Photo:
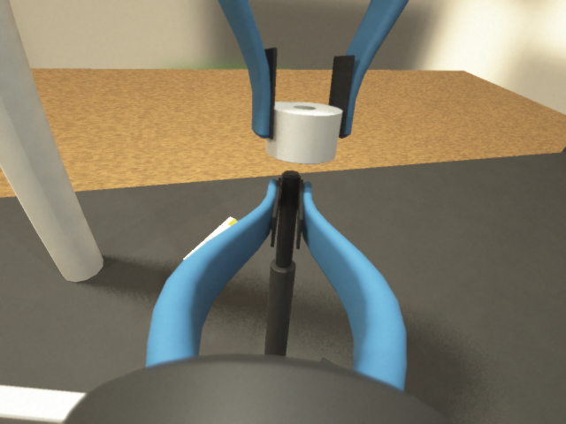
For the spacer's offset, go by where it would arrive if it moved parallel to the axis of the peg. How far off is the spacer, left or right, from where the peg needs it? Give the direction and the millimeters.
4 mm right
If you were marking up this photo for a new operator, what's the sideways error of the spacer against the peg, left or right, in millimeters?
Right, 4 mm
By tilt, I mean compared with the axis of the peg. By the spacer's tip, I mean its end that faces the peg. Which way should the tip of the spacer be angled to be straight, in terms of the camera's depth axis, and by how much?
Toward the camera, 2°
